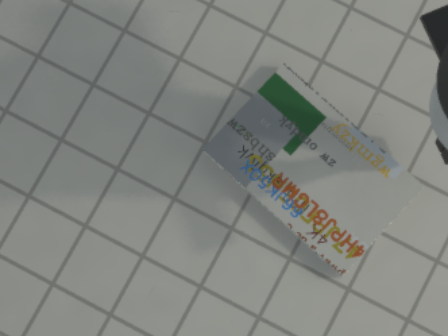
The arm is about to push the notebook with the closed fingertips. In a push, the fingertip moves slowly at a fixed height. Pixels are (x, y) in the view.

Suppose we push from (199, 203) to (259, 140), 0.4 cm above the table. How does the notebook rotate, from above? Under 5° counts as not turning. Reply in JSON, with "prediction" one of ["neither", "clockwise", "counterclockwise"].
{"prediction": "clockwise"}
